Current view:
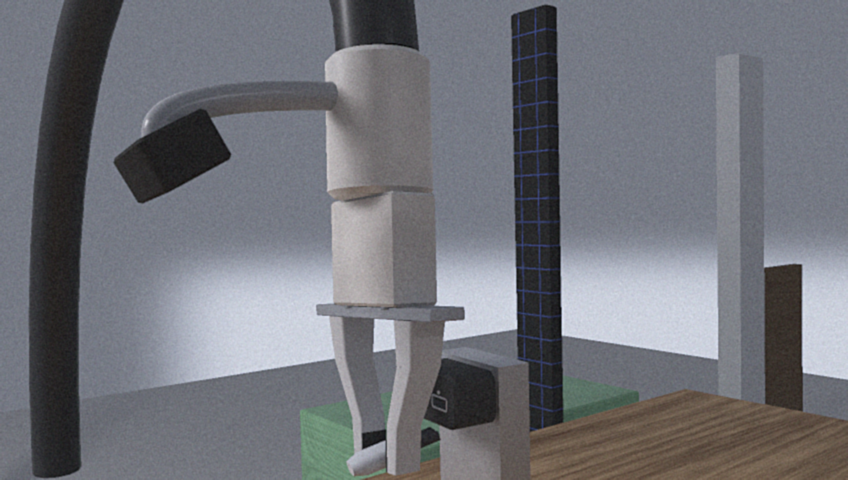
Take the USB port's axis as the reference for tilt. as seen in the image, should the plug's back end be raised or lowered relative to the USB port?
it should be raised.
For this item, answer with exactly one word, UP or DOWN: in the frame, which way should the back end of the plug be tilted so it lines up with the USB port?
UP
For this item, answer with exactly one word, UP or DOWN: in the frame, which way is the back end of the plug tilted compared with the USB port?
DOWN
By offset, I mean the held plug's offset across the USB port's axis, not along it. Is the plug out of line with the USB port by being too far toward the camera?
Yes
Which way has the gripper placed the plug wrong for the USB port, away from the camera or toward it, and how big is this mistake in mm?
Toward the camera, 7.6 mm.
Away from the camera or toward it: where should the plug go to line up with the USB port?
Away from it
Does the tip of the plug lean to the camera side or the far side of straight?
It leans to the camera side, by 15°.
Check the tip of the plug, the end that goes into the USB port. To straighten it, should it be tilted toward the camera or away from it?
Away from it
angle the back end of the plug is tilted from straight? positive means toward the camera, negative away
-15°
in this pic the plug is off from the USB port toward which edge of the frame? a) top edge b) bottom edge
b
